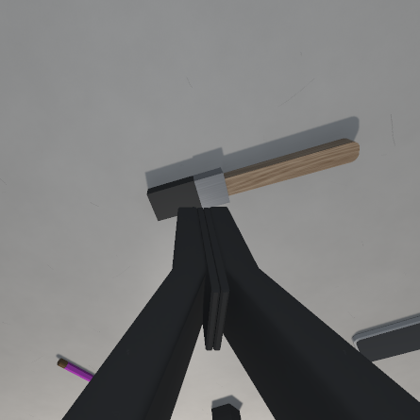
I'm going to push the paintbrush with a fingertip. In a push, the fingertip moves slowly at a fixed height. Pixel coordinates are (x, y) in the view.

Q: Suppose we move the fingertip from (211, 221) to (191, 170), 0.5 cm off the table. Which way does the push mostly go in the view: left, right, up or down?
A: up

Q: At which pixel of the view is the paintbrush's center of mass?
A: (234, 182)

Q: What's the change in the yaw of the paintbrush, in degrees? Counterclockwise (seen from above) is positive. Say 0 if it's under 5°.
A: -29
